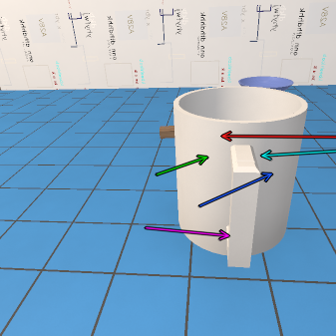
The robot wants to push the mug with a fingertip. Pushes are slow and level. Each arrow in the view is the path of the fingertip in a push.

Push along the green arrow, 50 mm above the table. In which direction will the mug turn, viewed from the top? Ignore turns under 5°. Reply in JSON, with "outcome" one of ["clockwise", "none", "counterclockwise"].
{"outcome": "clockwise"}
